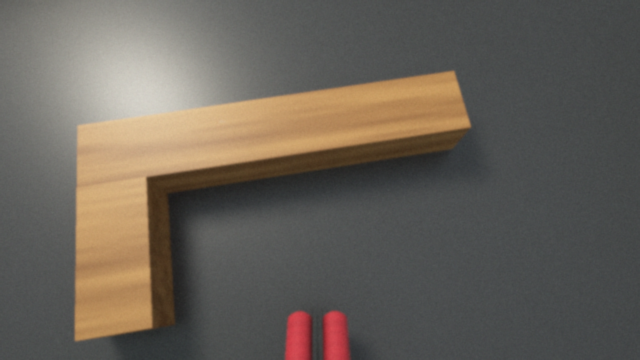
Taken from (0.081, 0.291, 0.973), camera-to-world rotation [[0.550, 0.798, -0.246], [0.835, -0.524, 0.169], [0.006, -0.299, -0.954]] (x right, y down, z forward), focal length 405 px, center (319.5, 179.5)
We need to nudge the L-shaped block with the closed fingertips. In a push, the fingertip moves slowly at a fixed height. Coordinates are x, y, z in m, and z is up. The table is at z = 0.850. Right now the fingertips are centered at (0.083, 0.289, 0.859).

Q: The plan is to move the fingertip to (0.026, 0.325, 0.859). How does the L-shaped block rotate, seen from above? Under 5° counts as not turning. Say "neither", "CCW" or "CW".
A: CCW
